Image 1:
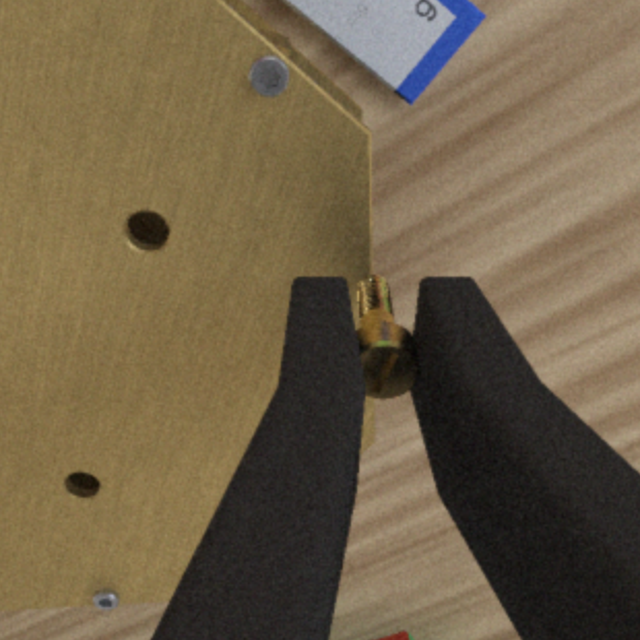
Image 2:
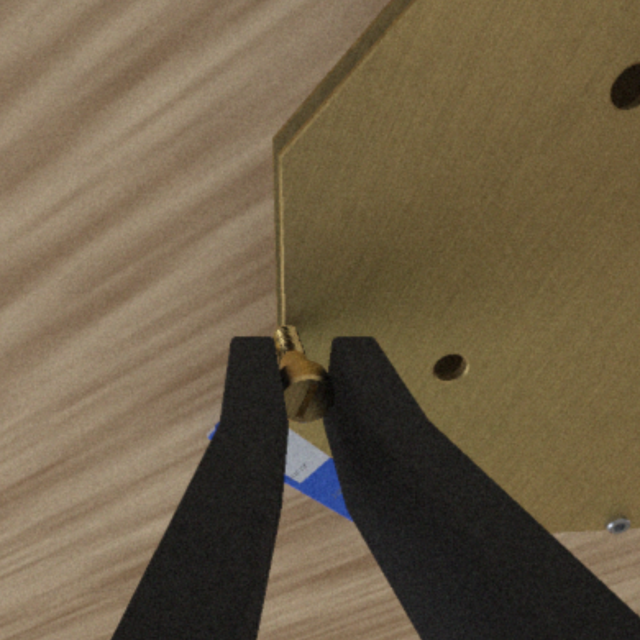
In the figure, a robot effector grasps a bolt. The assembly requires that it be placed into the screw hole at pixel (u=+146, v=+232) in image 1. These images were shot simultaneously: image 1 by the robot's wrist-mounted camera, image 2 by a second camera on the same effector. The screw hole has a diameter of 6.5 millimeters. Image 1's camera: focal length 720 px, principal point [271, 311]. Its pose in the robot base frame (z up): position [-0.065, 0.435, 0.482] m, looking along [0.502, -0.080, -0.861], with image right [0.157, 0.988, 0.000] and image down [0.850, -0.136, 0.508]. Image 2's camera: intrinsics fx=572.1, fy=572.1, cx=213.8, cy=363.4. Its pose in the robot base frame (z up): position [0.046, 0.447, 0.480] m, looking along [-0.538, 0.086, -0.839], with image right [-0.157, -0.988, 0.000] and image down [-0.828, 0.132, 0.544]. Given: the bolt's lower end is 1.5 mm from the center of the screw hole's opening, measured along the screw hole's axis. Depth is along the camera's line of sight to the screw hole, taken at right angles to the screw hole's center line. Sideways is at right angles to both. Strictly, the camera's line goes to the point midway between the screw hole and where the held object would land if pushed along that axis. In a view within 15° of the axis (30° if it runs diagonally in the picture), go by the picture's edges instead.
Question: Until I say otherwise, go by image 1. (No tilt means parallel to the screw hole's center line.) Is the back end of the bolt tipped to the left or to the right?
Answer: left

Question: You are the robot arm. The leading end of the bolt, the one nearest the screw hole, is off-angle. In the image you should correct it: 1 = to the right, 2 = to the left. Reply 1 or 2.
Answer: 2

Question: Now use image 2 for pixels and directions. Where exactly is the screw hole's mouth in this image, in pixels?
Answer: [450, 368]

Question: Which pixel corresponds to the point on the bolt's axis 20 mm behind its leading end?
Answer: [304, 395]

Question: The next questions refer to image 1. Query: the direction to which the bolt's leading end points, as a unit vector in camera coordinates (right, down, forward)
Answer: [0.05, -0.53, 0.85]

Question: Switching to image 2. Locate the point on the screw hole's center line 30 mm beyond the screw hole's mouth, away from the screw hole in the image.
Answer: [516, 473]

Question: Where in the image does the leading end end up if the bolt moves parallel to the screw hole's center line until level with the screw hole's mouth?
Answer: [284, 331]

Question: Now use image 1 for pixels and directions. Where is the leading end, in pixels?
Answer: [372, 288]

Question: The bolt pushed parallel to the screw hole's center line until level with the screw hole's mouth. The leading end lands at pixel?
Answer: [371, 283]

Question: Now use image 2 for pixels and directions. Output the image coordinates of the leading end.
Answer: [285, 335]

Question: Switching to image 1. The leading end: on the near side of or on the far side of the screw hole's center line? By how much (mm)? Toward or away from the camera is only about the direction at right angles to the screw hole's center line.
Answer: Far side, 7.6 mm

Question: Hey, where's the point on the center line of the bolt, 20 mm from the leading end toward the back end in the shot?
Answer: [383, 364]

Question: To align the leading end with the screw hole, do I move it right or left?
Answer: Left

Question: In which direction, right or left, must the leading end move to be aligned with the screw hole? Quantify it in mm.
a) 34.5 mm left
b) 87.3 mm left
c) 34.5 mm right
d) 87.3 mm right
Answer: a

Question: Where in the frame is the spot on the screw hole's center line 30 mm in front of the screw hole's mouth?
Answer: [107, 341]
